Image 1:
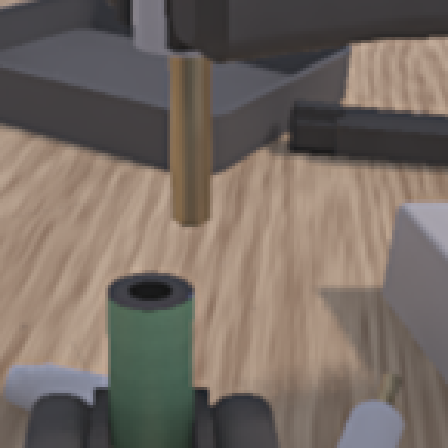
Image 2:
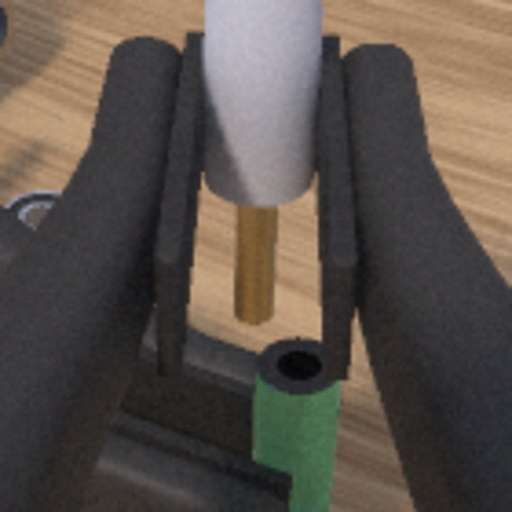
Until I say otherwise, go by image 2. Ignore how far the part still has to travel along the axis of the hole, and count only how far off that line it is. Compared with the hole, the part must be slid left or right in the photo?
Right
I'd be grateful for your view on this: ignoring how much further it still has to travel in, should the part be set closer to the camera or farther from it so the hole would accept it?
farther
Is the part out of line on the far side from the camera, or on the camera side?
On the camera side, 2.6 mm.
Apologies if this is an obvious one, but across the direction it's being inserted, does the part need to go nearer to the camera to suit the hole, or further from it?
further
